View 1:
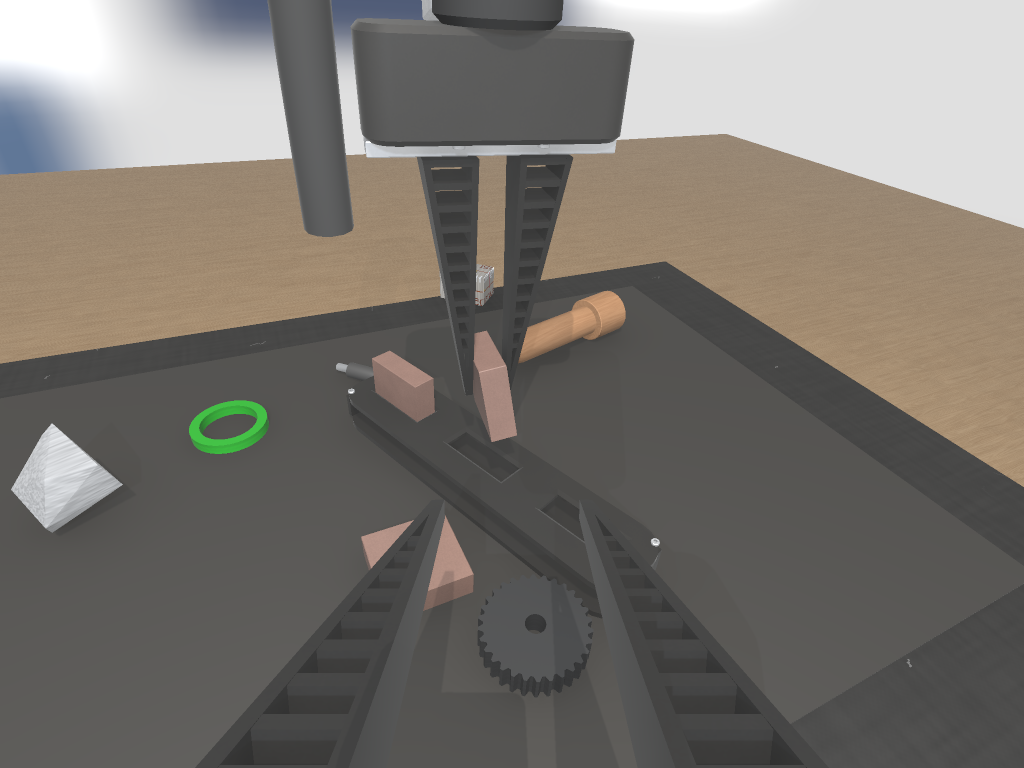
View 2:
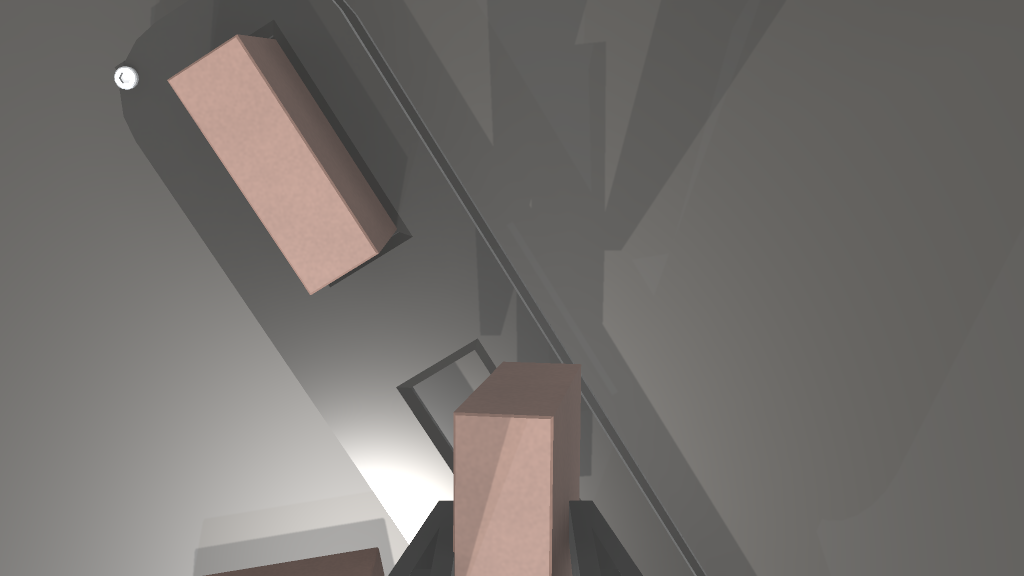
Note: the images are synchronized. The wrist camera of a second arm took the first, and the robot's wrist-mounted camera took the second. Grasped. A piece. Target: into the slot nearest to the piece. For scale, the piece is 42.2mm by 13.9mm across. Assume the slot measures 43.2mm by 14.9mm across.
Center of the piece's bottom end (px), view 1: [494, 417]
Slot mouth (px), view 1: [482, 453]
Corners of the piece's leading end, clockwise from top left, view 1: [474, 401], [497, 395], [517, 435], [491, 442]
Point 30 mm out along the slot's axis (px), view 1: [483, 411]
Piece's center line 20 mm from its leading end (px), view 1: [489, 387]
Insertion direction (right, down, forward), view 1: [-0.05, 0.81, 0.58]
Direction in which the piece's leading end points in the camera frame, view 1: [0.13, 0.84, 0.53]
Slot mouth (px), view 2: [500, 460]
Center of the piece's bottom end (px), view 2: [541, 479]
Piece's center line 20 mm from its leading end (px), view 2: [525, 513]
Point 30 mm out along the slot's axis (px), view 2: [497, 523]
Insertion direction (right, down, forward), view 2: [0.00, -0.19, 0.98]
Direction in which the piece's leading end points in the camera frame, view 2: [0.15, -0.09, 0.98]
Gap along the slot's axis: 21.2 mm
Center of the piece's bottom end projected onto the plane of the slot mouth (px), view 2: [538, 439]
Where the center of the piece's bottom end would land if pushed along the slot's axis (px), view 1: [493, 446]
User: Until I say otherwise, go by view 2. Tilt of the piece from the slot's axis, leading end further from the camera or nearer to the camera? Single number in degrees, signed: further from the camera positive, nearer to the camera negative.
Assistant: 6
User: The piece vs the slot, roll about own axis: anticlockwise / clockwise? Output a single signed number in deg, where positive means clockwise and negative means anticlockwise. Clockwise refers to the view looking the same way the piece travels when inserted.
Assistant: 32
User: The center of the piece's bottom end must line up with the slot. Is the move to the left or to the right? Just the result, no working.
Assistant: Left
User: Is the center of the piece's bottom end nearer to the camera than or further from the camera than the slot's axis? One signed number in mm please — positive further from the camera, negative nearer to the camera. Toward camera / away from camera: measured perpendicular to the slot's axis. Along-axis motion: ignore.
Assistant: -4.4
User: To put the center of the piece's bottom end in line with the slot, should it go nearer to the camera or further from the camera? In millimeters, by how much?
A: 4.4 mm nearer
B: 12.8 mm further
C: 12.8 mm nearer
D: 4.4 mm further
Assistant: D
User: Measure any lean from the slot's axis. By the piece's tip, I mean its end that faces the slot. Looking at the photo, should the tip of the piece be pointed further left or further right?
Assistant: It should be pointed further left.
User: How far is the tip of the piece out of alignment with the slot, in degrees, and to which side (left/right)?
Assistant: 9 degrees, right
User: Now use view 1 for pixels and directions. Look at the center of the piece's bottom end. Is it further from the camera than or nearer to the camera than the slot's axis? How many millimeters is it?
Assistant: 6.3 mm further
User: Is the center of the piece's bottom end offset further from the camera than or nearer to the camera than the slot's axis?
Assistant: Further
